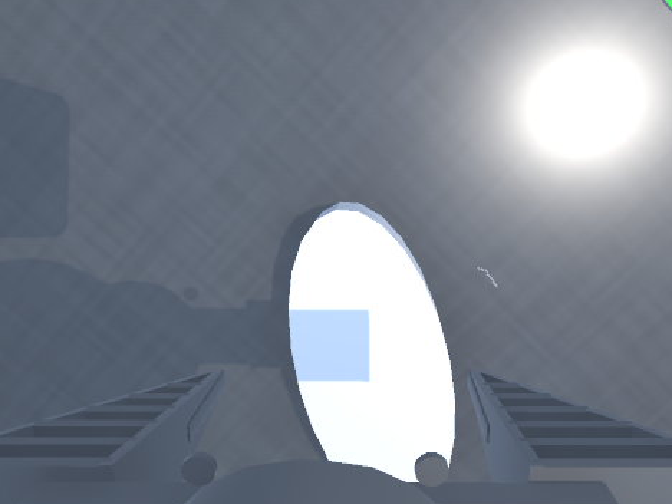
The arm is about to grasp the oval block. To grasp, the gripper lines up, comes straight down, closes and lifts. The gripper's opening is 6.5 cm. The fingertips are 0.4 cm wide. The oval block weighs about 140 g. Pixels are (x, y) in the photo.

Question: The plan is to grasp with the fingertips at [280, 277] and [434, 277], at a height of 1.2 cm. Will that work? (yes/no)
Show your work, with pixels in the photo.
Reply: Way in: clear.
The fingers overlap it by 0.9 cm from their tips.
Width at the pads: 5.5 cm
Once gripped, the pads press on it about 15° from head-on.
Weight: about 140 g
Center of mass: [374, 363], 4.1 cm horizontally from the middle of where it's gripped
The pads can hold that.
Answer: yes
